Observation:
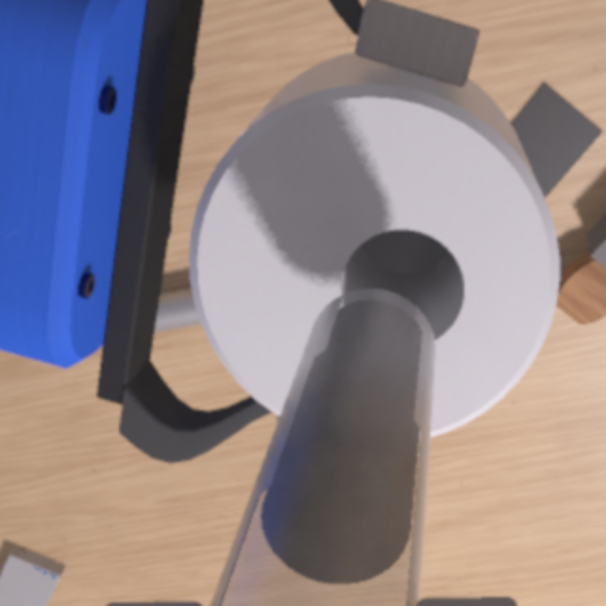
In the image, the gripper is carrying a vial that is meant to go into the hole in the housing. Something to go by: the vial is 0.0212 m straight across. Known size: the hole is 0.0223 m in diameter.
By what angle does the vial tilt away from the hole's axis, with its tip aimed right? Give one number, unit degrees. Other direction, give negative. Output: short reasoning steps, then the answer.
Tip at (373,347)
50 mm back along its center line: (342,492)
If it were straight, that would be at (356,490)
The difference has a component of 13.4 px left
At about 7.98 px/mm, that's 13.4 / 7.98 = 1.7 mm
Its back end leans asin(1.7 / 50) = 2° that way, so its tip points right
Answer: 2

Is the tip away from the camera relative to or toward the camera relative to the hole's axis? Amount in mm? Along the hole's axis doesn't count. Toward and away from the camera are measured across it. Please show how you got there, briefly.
Tip at (373,347), hole at (403,290)
Gap along the axis ≈ 15.6 mm
Pushed straight in, it lands at (376,316)
Its miss has a component of 28.2 px away from the camera
Scale that way ≈ 5.31 px/mm
Offset = 28.2 / 5.31 = 5.3 mm
Answer: Away, 5.3 mm

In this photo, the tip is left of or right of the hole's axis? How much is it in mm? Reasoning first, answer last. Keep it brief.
Tip at (373,347), hole at (403,290)
Gap along the axis ≈ 15.6 mm
Pushed straight in, it lands at (376,316)
Its miss has a component of 23.7 px left
Scale that way ≈ 5.55 px/mm
Offset = 23.7 / 5.55 = 4.3 mm
Answer: Left, 4.3 mm
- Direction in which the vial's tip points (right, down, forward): [0.01, -0.47, 0.88]
